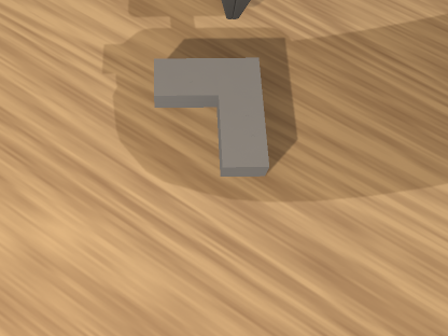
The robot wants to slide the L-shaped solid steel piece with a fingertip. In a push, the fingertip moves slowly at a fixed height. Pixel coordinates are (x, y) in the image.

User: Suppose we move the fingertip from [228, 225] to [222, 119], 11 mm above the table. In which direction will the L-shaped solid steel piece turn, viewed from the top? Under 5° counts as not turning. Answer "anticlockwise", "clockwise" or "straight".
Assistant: straight
